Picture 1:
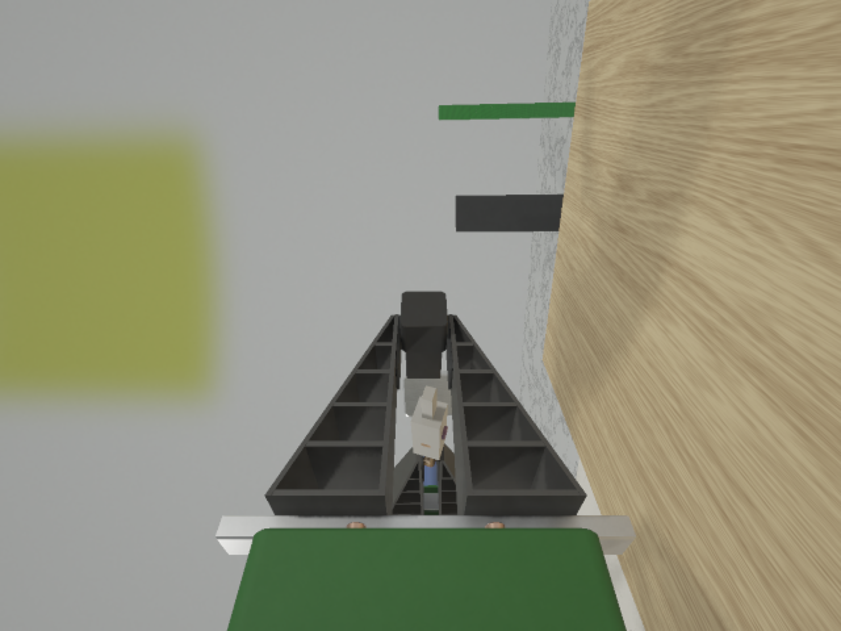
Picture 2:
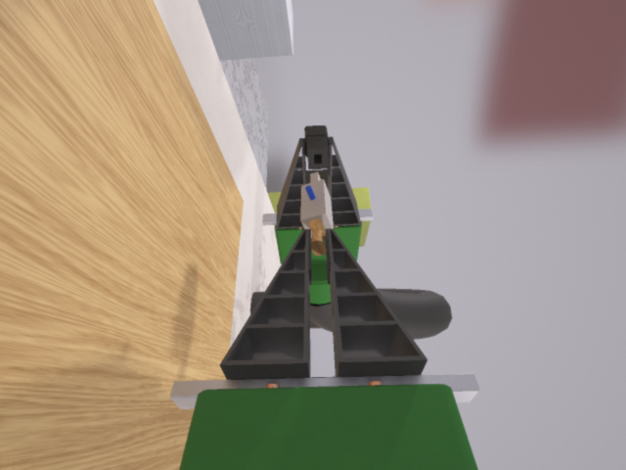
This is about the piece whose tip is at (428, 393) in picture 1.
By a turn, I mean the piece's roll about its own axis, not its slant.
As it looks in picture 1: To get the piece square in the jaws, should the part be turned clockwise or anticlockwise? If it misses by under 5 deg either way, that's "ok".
Anticlockwise
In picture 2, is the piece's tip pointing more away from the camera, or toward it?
Away
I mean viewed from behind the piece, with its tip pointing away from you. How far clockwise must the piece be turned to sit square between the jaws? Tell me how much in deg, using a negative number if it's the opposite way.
17.7
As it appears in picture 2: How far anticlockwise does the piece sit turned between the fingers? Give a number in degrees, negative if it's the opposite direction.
17.7
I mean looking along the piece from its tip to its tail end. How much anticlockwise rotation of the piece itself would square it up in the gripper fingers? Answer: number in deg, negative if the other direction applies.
17.7
